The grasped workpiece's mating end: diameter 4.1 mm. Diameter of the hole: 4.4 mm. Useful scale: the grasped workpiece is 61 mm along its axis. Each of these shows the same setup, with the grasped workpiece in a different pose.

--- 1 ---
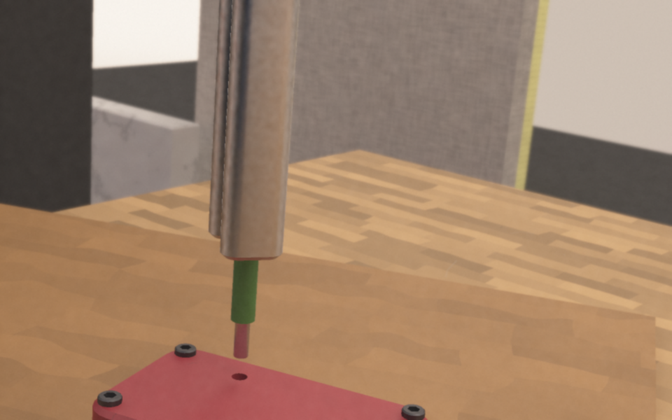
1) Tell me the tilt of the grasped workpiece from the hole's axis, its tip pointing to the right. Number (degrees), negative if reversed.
0.0
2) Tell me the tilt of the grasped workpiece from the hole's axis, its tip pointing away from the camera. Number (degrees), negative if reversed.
0.0
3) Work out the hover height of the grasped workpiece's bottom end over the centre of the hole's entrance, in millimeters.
6.2

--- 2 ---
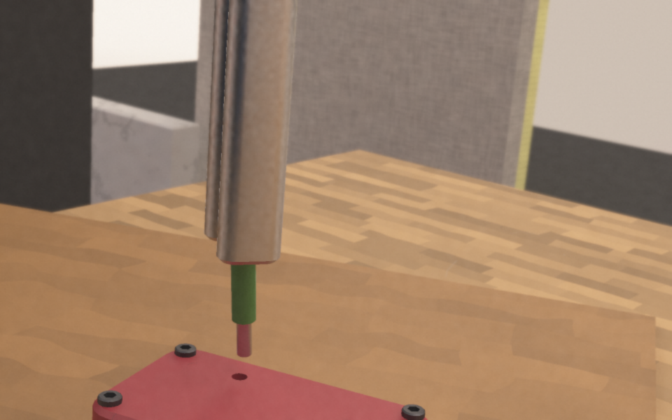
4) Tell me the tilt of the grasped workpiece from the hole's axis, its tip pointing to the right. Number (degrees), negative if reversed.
+3.5
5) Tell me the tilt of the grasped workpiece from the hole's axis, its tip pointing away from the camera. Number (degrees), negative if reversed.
+5.6
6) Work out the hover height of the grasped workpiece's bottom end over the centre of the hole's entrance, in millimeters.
7.0

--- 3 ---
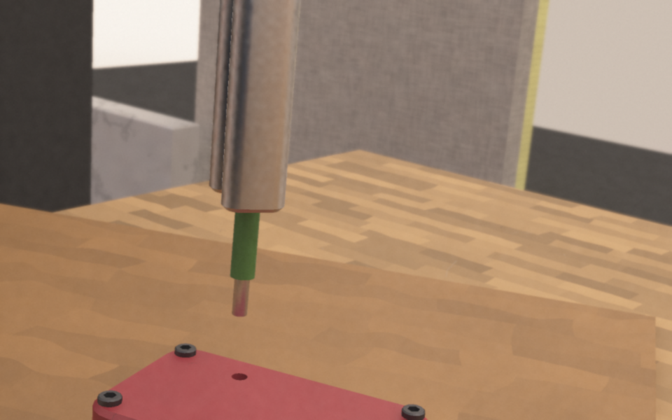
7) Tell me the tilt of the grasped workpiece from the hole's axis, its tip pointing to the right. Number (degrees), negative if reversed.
-1.2
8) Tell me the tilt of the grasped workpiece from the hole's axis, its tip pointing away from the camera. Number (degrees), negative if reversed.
-1.7
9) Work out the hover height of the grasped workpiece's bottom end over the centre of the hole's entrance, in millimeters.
18.8

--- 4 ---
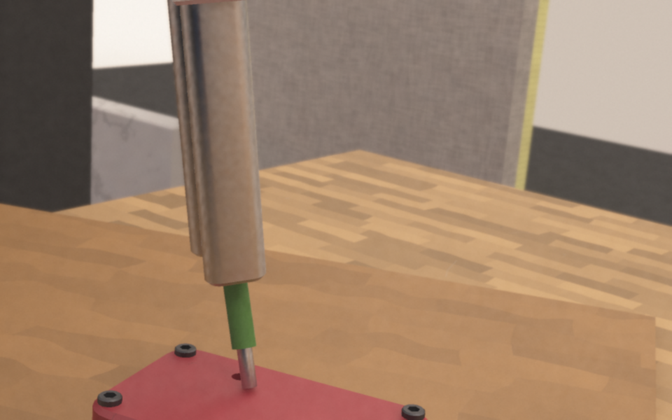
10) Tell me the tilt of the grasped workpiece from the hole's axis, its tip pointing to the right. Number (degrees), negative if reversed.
+11.4
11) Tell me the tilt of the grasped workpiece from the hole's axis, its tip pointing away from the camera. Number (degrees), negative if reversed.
-18.4
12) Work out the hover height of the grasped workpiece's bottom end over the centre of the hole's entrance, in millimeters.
0.9

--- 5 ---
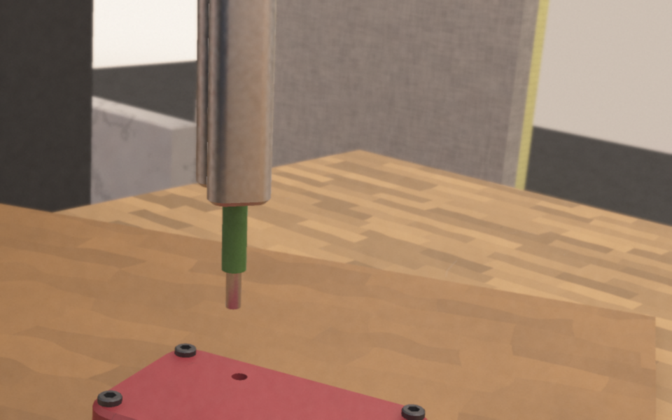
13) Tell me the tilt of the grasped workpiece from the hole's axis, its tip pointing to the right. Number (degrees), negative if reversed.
+2.0
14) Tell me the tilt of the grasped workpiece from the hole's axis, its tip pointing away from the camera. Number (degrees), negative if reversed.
+0.5
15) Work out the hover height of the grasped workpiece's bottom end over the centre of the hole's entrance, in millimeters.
20.4

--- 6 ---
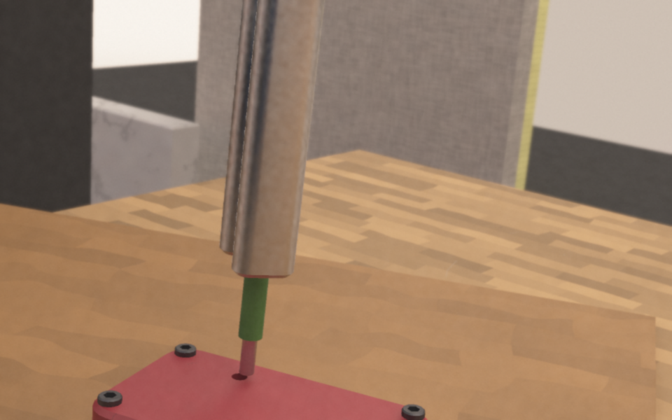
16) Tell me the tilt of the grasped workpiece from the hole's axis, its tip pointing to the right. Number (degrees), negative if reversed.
-2.3
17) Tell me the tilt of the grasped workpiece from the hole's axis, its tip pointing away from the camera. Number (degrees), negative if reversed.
-0.8
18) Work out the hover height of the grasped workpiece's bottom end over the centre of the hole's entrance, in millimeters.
1.9

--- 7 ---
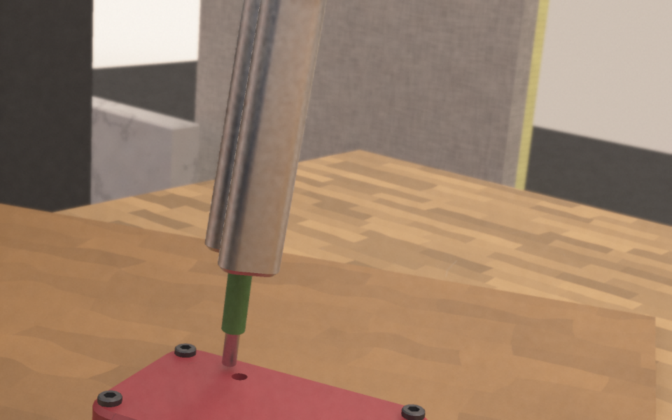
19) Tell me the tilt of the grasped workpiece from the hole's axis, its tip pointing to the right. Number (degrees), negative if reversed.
-3.5
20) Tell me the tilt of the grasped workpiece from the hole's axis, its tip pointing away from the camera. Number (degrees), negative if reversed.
+4.6
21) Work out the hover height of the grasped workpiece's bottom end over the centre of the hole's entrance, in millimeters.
1.6

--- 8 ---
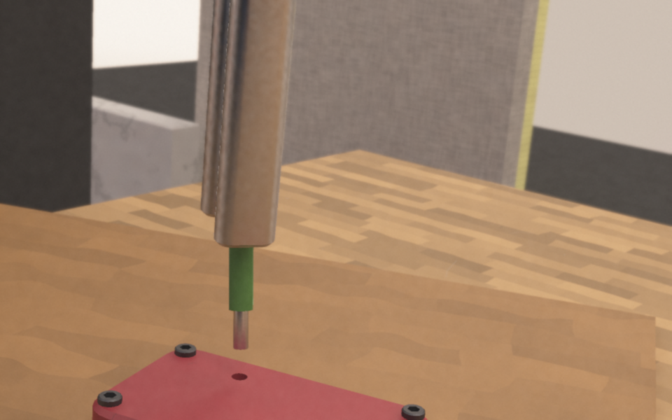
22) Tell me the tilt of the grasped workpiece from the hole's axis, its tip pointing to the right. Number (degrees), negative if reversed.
+3.0
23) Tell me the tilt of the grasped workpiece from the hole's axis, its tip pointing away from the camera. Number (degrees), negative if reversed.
-12.5
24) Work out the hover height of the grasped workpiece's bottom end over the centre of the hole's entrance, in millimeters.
8.4
